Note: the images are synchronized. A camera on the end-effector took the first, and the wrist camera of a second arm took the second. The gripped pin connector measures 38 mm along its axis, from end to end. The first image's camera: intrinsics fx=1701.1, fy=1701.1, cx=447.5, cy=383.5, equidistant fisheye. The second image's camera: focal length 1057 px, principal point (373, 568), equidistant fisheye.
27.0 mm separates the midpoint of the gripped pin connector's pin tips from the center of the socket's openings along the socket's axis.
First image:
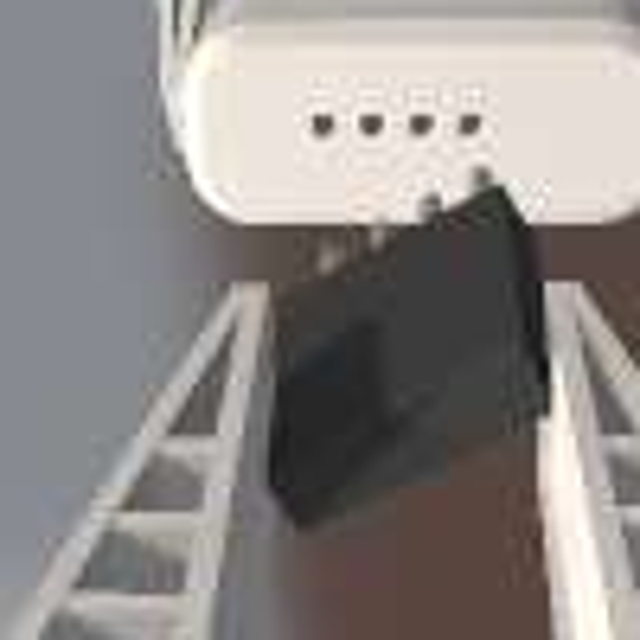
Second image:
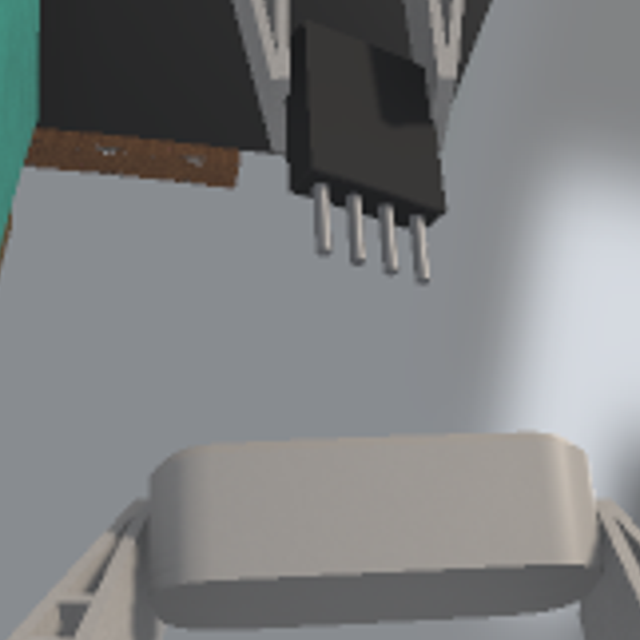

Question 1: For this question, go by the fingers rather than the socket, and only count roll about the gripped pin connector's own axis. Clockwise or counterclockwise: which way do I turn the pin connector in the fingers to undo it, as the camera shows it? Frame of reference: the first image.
clockwise

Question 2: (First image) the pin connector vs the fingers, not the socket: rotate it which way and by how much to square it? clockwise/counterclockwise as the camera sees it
clockwise, 30°

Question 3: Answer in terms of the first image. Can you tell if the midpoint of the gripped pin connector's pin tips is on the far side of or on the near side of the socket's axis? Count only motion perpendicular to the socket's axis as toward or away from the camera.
near side

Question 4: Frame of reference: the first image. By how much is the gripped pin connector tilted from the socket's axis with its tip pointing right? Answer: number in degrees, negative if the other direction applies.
0

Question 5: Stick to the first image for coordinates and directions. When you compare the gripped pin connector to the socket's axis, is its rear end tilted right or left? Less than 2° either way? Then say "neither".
neither

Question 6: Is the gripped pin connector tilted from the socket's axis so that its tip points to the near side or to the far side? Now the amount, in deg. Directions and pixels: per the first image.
0°

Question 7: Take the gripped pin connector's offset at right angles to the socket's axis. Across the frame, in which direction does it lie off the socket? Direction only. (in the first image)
right

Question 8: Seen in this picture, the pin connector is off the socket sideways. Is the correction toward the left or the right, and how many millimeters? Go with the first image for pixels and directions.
Toward the left, 0.8 mm

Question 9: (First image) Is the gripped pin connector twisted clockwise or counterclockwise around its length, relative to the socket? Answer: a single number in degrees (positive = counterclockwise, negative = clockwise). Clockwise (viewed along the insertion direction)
30

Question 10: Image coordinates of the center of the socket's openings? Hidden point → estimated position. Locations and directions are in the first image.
(398, 125)

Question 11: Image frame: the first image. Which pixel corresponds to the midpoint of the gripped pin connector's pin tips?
(406, 216)

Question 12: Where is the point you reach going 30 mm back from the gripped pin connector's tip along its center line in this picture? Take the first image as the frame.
(407, 384)

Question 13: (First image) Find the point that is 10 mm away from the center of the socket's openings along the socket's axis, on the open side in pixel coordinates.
(397, 162)

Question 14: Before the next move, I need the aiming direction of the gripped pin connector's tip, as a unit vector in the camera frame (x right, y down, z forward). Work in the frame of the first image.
[-0.02, -0.50, 0.87]

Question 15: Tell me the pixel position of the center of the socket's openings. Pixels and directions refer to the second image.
(396, 465)

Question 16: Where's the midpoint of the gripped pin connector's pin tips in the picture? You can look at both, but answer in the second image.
(374, 266)

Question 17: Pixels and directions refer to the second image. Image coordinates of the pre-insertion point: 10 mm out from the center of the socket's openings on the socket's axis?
(389, 390)

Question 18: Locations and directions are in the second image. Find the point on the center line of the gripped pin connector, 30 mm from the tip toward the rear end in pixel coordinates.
(360, 94)

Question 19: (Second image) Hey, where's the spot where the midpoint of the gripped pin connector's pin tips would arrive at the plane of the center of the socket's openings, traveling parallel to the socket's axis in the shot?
(390, 460)

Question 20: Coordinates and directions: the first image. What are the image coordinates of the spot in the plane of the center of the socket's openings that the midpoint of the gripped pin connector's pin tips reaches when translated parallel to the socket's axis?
(405, 109)
